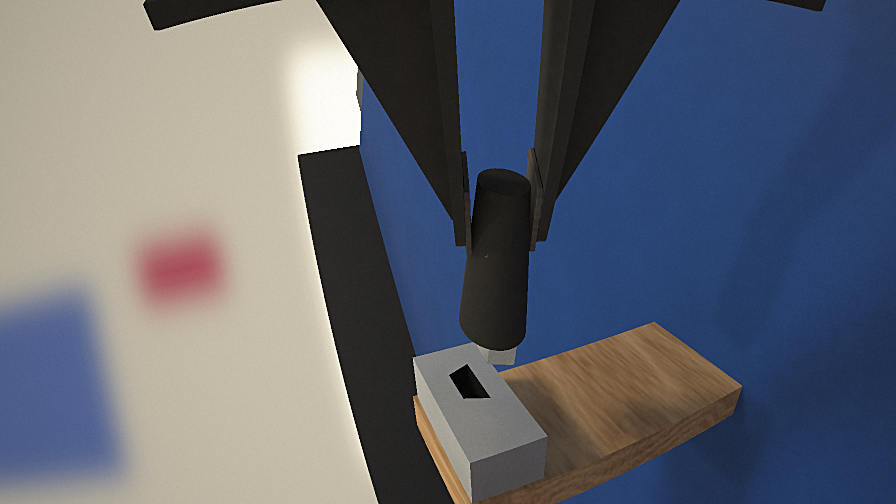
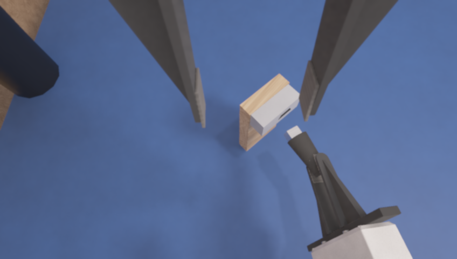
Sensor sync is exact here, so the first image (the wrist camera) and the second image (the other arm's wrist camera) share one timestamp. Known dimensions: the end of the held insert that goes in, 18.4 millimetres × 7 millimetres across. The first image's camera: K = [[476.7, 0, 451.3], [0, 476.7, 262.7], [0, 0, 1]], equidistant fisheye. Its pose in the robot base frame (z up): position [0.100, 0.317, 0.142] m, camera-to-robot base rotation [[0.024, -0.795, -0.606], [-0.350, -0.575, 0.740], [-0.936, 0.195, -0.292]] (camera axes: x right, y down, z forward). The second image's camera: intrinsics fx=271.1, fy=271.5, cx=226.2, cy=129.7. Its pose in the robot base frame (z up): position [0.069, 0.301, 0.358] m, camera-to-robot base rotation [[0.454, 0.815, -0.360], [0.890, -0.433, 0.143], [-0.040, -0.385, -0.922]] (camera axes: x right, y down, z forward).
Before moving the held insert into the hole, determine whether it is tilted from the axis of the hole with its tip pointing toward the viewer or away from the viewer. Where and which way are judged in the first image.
away
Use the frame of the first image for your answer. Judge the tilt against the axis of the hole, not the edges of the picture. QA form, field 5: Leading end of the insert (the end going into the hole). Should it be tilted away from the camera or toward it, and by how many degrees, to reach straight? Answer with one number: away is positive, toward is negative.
-11°
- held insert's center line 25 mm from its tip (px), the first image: (495, 280)
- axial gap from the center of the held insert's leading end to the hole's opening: 16 mm
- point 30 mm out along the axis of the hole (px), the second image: (306, 133)
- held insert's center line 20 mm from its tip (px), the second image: (302, 145)
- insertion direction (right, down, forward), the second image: [-0.65, -0.69, 0.32]
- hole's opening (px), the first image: (467, 383)
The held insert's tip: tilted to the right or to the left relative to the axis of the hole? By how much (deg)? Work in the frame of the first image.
left, 4°
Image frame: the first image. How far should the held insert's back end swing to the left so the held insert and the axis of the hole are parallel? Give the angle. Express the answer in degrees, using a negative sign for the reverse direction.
4
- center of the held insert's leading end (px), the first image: (489, 347)
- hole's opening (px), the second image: (284, 113)
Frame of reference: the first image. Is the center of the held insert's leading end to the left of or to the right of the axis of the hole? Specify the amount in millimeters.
right, 7 mm
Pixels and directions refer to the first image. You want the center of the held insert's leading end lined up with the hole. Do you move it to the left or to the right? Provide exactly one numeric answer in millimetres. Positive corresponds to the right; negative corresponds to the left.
-7
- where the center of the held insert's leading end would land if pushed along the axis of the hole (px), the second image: (280, 119)
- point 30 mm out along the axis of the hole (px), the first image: (462, 301)
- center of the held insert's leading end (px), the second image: (291, 129)
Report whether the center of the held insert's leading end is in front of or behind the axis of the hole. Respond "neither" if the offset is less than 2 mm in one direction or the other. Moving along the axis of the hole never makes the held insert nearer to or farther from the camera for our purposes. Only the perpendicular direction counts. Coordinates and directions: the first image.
in front
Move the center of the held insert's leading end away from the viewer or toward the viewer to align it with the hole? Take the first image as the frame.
away
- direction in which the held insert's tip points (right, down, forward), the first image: [-0.01, 0.81, 0.58]
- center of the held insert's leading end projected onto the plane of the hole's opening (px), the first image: (490, 389)
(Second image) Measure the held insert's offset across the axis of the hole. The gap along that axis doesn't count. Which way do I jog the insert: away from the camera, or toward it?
toward
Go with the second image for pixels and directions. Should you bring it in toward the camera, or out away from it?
In toward the camera
